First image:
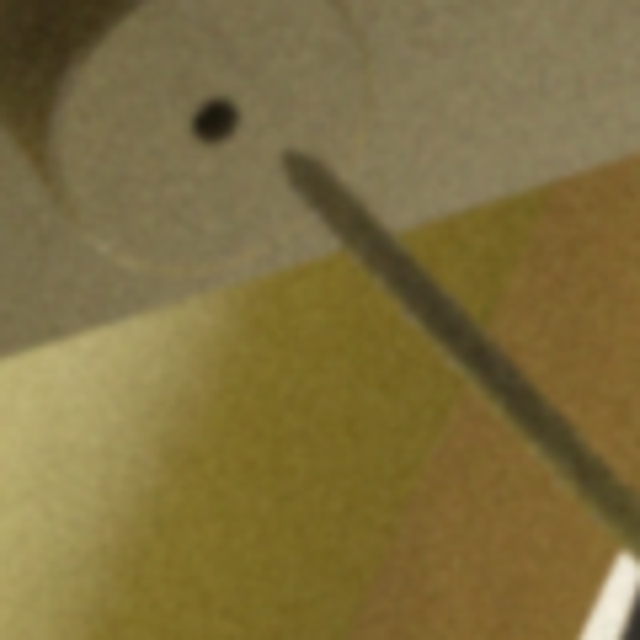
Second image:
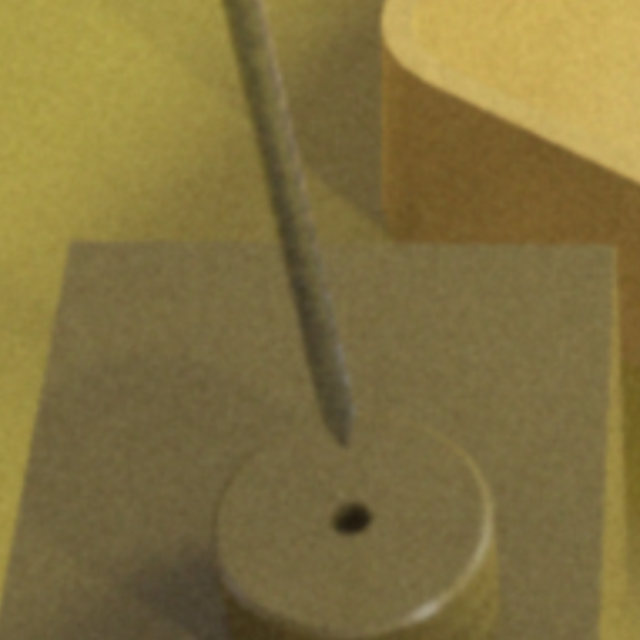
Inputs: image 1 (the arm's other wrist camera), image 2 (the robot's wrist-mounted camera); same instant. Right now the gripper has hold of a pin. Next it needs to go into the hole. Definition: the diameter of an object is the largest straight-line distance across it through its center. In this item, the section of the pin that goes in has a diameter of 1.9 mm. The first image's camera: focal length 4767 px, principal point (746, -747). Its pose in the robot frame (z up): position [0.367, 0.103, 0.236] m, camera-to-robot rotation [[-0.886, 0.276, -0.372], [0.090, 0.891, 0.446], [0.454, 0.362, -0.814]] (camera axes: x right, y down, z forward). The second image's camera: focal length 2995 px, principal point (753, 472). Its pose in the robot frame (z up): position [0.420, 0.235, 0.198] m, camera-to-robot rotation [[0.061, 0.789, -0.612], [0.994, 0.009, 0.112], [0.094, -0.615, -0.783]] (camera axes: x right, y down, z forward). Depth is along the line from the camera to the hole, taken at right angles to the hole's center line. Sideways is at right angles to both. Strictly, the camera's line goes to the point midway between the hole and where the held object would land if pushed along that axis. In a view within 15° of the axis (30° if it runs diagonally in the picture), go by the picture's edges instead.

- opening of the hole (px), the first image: (215, 121)
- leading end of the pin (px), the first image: (284, 151)
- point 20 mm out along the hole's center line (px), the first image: (386, 333)
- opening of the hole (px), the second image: (351, 518)
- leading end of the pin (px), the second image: (345, 447)
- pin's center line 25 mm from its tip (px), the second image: (269, 117)
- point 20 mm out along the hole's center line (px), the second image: (313, 276)
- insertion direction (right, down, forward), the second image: [-0.01, 0.62, 0.79]
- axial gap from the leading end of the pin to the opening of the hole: 0.4 cm
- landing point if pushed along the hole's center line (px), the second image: (352, 495)
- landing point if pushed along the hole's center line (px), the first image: (249, 109)
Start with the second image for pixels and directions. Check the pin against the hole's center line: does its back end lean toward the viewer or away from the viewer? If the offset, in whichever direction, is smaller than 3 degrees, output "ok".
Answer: ok
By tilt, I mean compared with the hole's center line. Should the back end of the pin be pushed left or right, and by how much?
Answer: Right, 3°
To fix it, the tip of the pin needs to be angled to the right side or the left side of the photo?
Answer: It needs to be angled to the left side.
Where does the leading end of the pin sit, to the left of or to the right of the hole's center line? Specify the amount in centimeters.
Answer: 0.0 cm
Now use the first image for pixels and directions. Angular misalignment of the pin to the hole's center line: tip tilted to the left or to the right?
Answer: left
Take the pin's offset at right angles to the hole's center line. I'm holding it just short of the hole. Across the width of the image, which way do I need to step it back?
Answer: To the left.
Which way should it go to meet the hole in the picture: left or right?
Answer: Left
